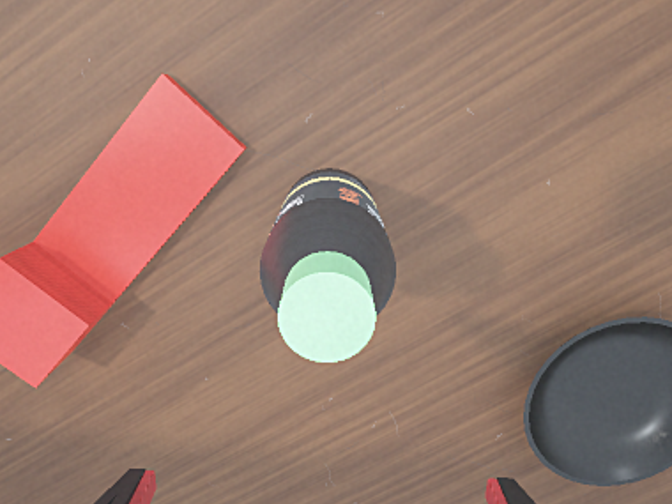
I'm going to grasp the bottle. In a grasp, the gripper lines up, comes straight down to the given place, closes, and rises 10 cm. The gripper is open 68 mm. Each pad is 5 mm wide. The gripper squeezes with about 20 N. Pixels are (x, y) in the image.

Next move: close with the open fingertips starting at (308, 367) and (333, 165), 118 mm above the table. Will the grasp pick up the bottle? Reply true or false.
true
